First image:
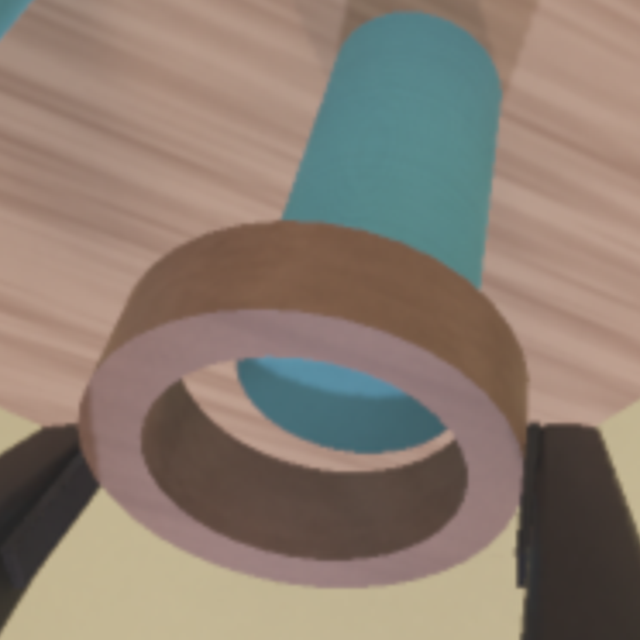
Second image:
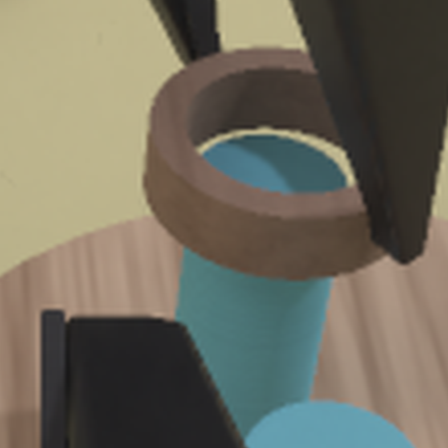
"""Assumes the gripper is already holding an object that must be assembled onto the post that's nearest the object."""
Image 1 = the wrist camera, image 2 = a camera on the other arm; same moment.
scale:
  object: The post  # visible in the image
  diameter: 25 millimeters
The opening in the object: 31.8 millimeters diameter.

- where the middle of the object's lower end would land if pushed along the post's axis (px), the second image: [277, 191]
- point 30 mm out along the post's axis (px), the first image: [298, 628]
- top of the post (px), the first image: [353, 380]
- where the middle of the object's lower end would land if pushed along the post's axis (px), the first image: [330, 377]
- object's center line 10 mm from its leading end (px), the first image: [312, 450]
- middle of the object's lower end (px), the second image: [278, 190]

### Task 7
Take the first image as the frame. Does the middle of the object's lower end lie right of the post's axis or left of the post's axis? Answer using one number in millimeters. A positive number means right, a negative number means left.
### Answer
-2.5
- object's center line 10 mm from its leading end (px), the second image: [285, 141]

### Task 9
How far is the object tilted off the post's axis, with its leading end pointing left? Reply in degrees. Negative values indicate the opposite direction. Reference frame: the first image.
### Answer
0
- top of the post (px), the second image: [270, 182]
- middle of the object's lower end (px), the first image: [329, 379]

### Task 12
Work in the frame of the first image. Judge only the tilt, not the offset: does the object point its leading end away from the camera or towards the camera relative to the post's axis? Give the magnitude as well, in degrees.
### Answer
0°

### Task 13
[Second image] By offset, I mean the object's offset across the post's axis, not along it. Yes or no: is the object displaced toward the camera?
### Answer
Yes
